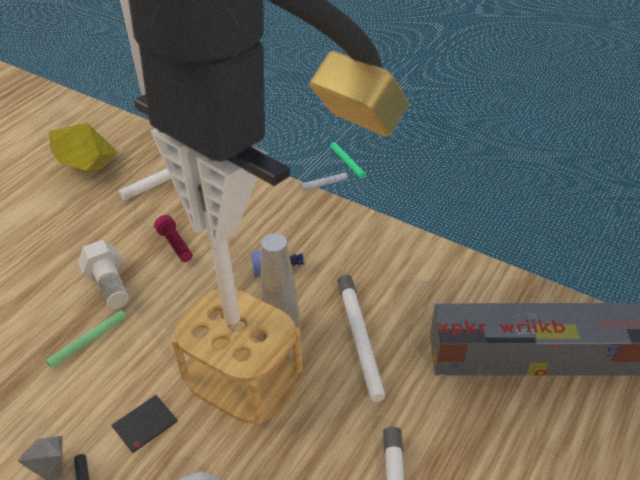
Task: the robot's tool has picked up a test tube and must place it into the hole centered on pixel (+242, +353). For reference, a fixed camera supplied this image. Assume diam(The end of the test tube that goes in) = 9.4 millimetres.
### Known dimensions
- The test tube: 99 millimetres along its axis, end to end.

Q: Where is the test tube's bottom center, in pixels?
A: [232, 319]

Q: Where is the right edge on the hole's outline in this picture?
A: [251, 351]

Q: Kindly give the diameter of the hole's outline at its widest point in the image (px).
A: 17

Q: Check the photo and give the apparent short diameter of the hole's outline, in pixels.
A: 14

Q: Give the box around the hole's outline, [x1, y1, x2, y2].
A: [234, 346, 251, 360]

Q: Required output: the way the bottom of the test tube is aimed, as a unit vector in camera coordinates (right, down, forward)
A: [0.04, 0.75, 0.66]

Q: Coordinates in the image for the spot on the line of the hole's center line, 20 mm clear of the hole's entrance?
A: [239, 331]

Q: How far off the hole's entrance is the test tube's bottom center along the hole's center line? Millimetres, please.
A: 3.1 mm

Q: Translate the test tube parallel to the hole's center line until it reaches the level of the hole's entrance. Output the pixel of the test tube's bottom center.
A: [233, 322]

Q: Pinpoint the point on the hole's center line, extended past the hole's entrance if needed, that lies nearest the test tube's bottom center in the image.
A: [242, 349]

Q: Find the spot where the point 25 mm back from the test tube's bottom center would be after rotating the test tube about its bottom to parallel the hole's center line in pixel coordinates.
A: [228, 291]

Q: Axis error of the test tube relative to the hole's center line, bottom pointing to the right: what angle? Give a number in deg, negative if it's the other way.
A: 1

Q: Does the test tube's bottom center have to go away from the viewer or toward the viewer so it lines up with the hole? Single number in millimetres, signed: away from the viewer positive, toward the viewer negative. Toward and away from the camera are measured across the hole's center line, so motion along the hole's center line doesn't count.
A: -23.4

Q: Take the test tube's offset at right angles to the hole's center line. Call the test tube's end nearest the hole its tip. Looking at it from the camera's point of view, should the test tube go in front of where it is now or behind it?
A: front

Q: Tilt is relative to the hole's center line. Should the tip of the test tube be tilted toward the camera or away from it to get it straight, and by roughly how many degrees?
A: Away from the camera, 4°

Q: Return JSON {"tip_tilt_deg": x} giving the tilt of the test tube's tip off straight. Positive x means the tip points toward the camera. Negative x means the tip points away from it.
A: {"tip_tilt_deg": 4}
